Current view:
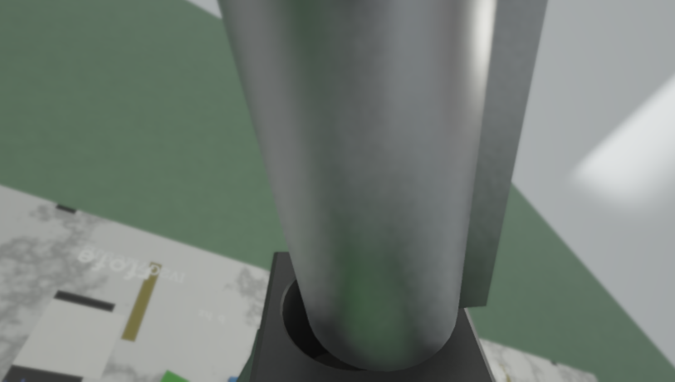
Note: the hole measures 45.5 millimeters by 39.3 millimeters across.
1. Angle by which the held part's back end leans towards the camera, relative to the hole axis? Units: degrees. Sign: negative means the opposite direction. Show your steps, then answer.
If it were straight, the held part would be seen about 43° from end-on
It's seen about 36° from end-on
Its back end leans 43 - 36 = 7° nearer to the camera, so its leading end points further from the camera
Answer: 7
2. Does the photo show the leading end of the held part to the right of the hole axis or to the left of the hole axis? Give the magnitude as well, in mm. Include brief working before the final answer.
Leading end at (379, 297), hole at (350, 305)
Gap along the axis ≈ 9.4 mm
Pushed straight in, it lands at (376, 320)
Its miss has a component of 27.5 px to the right
Scale that way ≈ 3.57 px/mm
Offset = 27.5 / 3.57 = 7.7 mm
Answer: right, 7.7 mm
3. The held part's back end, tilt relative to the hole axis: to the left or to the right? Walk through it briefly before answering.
Leading end at (379, 297)
50 mm back along its center line: (365, 132)
If it were straight, that would be at (403, 117)
The difference has a component of 36.0 px to the left
At about 5.33 px/mm, that's 36.0 / 5.33 = 6.8 mm
Its back end leans asin(6.8 / 50) = 8° that way, so its leading end points to the right
Answer: left
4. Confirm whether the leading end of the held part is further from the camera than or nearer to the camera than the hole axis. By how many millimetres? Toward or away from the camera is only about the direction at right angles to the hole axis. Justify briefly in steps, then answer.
Leading end at (379, 297), hole at (350, 305)
Gap along the axis ≈ 9.4 mm
Pushed straight in, it lands at (376, 320)
Its miss has a component of 11.6 px nearer to the camera
Scale that way ≈ 2.84 px/mm
Offset = 11.6 / 2.84 = 4.1 mm
Answer: nearer, 4.1 mm
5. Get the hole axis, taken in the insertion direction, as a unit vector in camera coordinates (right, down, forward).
[-0.02, 0.86, 0.51]
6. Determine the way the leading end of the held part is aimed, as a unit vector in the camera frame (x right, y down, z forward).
[0.14, 0.79, 0.60]
